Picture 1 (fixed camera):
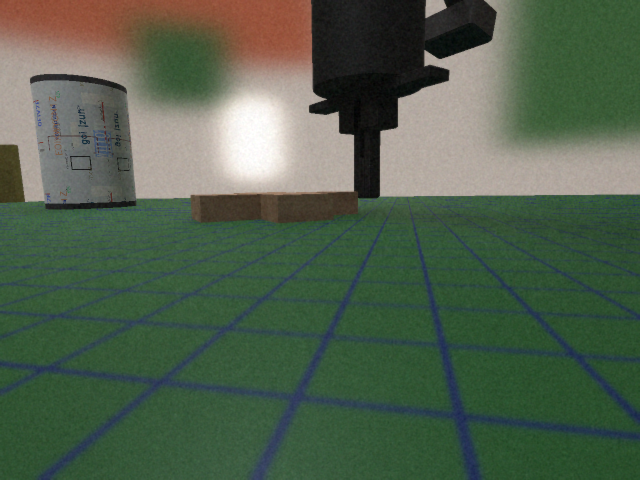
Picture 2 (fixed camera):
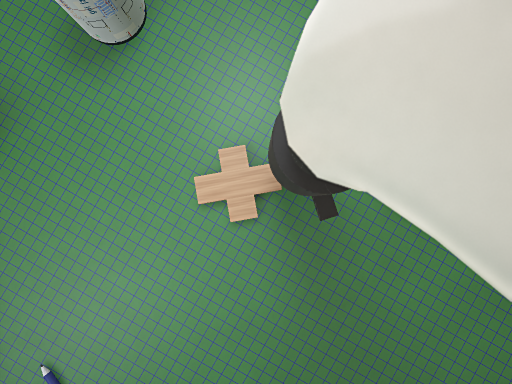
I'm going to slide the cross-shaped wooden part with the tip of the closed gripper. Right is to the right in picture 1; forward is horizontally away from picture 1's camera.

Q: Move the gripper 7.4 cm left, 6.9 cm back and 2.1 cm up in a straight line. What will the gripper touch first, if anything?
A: The cross-shaped wooden part
